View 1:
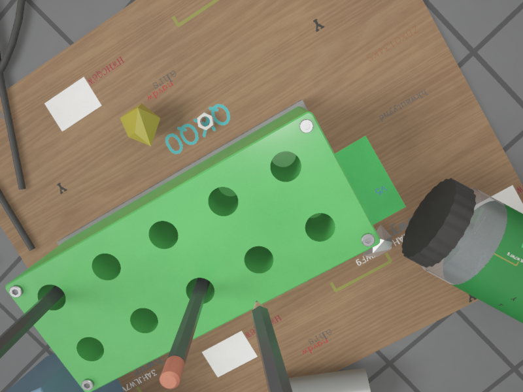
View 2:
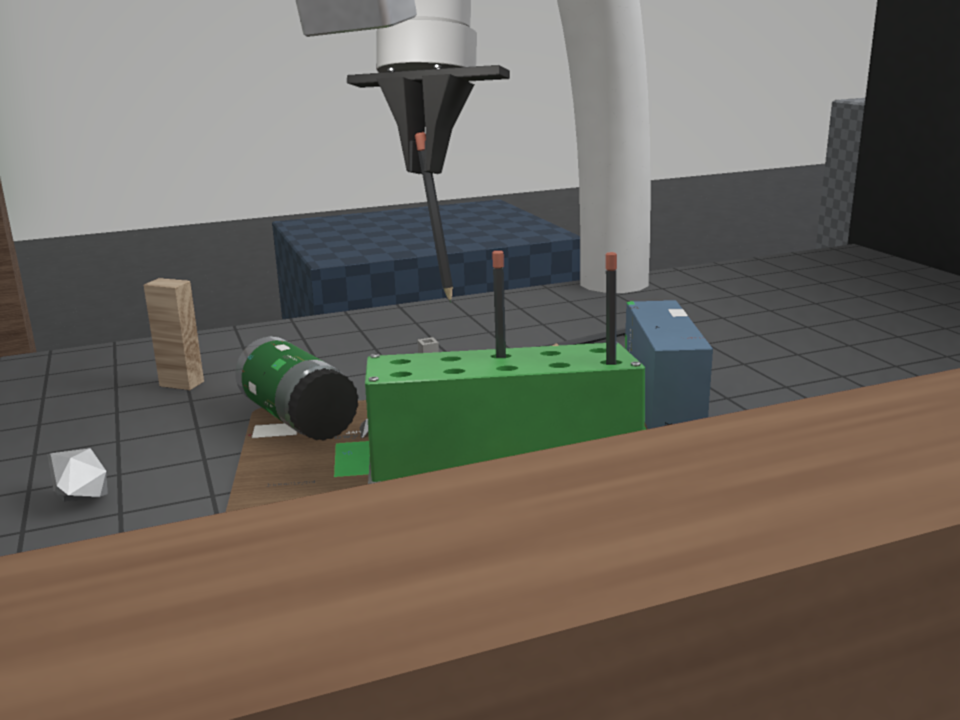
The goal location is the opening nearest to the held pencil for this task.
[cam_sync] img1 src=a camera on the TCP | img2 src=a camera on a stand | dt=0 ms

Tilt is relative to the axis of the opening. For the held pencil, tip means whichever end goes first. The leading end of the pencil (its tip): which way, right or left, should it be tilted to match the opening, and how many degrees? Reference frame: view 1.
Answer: Right, 9°
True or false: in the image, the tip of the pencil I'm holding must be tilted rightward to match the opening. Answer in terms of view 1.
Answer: True
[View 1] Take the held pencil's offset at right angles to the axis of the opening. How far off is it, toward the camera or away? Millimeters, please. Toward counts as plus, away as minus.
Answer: -3 mm
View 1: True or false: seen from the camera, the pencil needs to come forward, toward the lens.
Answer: True
